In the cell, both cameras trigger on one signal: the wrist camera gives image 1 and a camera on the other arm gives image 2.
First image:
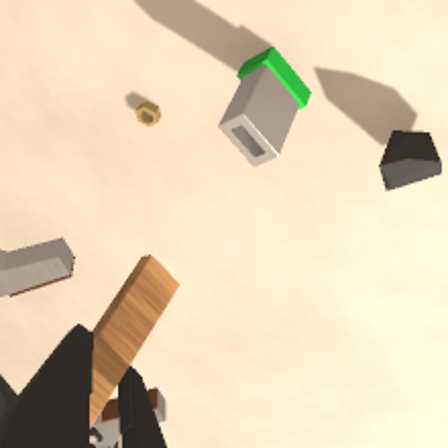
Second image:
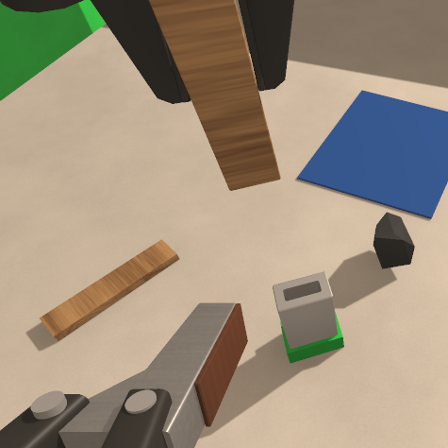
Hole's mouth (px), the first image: (248, 141)
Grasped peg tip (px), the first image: (161, 271)
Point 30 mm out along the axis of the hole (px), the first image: (222, 197)
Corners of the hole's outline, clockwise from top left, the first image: (230, 130), (241, 124), (266, 153), (254, 158)
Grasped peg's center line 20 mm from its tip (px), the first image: (127, 322)
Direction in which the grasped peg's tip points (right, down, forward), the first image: [0.51, -0.77, 0.39]
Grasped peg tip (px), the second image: (253, 177)
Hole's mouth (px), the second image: (302, 290)
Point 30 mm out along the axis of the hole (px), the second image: (291, 243)
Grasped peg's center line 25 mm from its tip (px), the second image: (231, 111)
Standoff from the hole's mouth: 0.067 m
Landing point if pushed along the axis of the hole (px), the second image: (289, 304)
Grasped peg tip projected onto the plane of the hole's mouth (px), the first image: (228, 134)
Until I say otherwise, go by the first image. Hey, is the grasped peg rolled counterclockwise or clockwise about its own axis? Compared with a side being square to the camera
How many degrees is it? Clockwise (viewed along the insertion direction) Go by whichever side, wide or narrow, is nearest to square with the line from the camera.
26 degrees clockwise
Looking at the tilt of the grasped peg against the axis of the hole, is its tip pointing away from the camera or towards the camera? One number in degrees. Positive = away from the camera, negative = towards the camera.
-7
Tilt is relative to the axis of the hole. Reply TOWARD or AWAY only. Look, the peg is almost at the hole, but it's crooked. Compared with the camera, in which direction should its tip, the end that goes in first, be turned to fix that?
AWAY
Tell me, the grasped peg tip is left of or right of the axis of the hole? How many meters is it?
0.007 m left
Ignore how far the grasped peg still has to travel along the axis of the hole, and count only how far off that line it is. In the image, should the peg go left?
No
